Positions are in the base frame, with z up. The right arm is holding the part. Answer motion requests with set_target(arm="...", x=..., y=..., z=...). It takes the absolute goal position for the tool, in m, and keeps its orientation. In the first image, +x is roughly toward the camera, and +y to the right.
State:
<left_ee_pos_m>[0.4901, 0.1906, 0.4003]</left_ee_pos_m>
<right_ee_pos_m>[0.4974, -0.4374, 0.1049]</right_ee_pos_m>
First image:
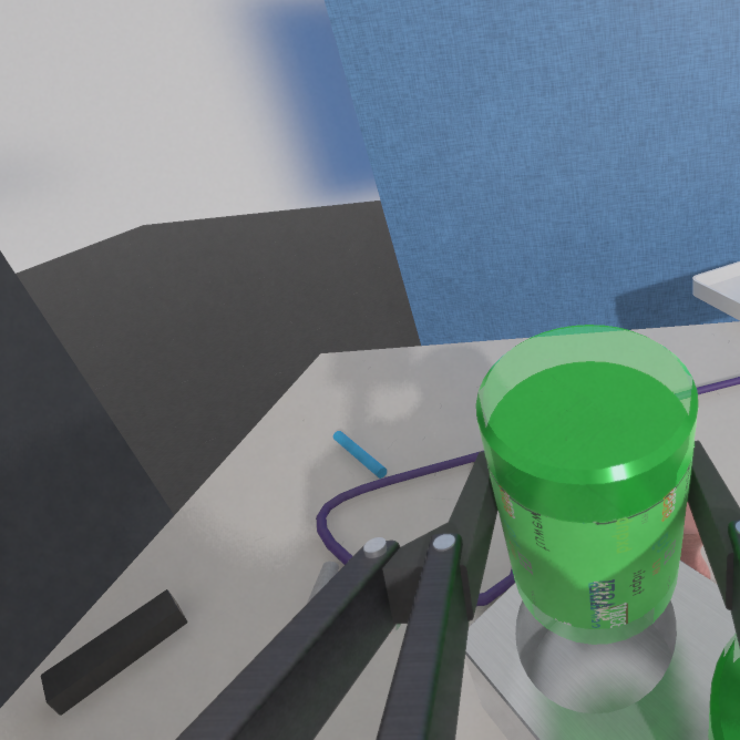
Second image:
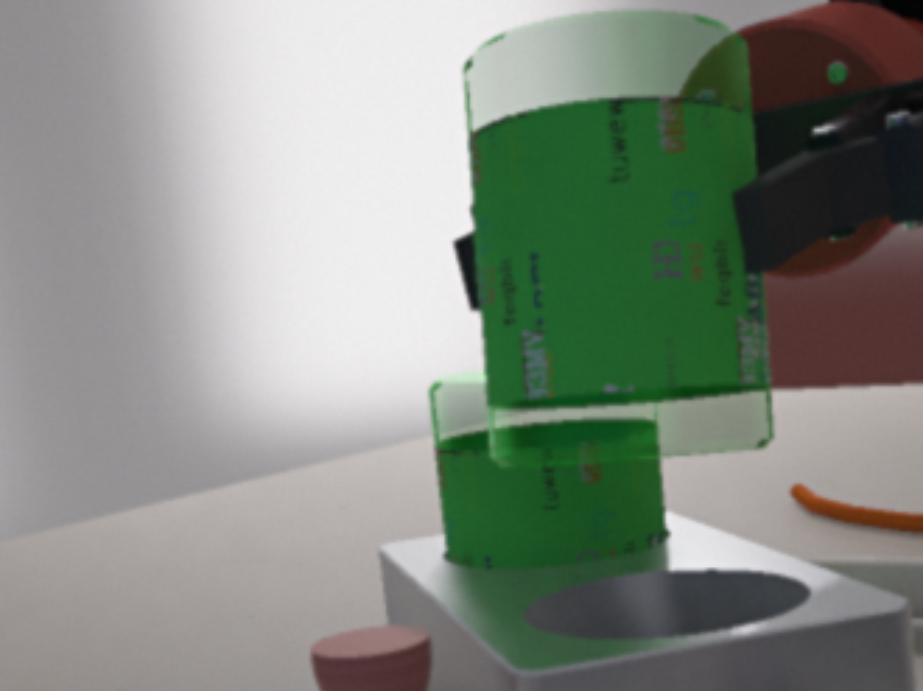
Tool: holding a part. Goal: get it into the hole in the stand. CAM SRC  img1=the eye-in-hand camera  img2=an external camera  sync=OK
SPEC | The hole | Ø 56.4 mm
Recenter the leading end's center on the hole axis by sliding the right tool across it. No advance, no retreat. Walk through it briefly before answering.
Now at [0.4974, -0.4374, 0.1049]
Move by [0.0032, -0.0030, 0.0000]
x: 0.4974 + 0.0032 = 0.5006
y: -0.4374 - 0.0030 = -0.4404
z: 0.1049 + 0.0000 = 0.1049
Answer: set_target(arm="right", x=0.5006, y=-0.4404, z=0.1049)
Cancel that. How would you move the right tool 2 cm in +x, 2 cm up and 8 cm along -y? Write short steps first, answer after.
Now at [0.4974, -0.4374, 0.1049]
Move by [0.0200, -0.0800, 0.0200]
x: 0.4974 + 0.0200 = 0.5174
y: -0.4374 - 0.0800 = -0.5174
z: 0.1049 + 0.0200 = 0.1249
Answer: set_target(arm="right", x=0.5174, y=-0.5174, z=0.1249)
